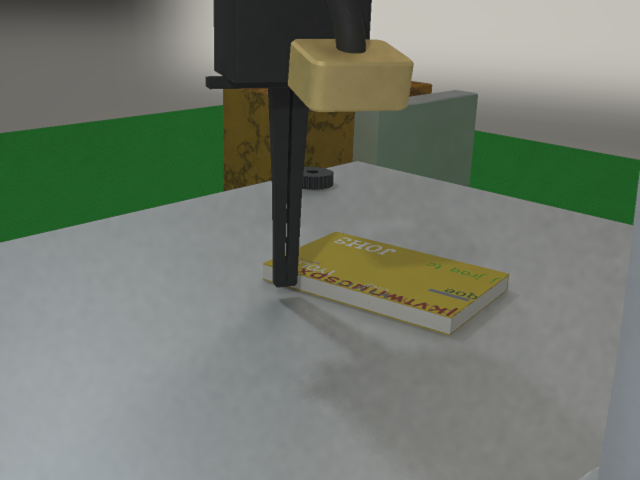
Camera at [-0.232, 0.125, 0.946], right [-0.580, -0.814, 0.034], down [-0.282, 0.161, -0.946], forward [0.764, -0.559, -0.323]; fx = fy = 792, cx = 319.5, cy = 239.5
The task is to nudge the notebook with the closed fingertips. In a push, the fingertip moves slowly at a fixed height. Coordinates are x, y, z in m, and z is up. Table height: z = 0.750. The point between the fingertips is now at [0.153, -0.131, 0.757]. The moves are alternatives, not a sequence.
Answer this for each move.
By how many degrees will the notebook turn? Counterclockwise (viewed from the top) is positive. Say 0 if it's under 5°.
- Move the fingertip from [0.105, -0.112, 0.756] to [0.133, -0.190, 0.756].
0
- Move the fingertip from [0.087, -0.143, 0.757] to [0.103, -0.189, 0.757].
16
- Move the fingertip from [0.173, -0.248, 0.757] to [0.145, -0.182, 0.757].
30
